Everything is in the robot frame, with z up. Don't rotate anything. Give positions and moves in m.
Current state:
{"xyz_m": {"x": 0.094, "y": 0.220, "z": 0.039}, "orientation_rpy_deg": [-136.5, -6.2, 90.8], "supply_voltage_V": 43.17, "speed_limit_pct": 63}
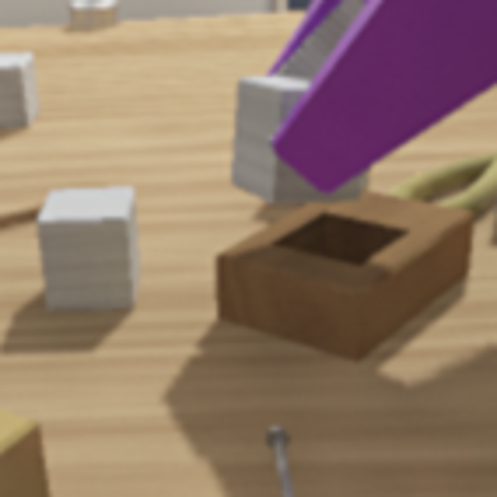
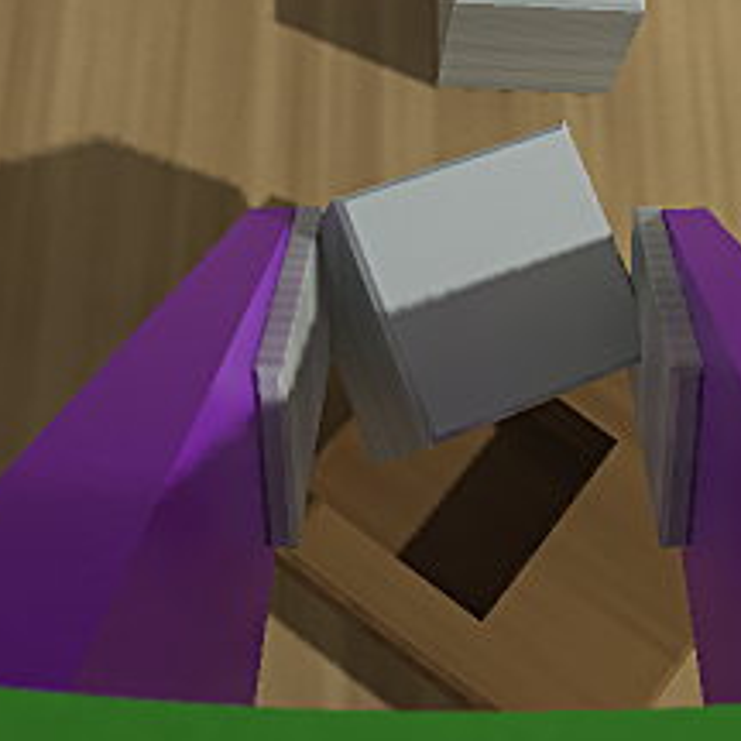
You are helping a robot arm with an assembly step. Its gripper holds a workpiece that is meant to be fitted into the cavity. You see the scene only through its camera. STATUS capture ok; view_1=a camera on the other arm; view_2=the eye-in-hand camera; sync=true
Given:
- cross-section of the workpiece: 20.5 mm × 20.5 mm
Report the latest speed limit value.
63%
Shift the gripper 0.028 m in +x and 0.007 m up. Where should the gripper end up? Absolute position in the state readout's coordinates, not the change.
{"x": 0.122, "y": 0.220, "z": 0.046}
